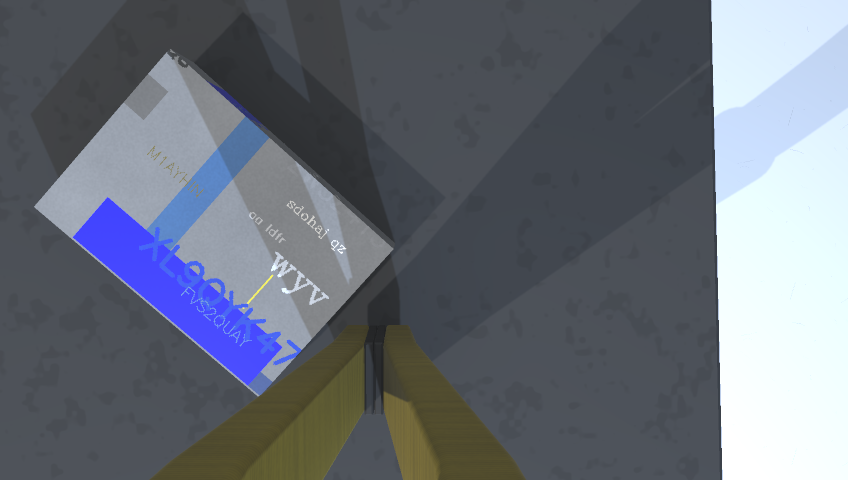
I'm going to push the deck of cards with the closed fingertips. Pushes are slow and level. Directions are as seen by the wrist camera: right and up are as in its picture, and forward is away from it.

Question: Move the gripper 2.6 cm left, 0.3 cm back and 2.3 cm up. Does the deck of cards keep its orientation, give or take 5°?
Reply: Yes.
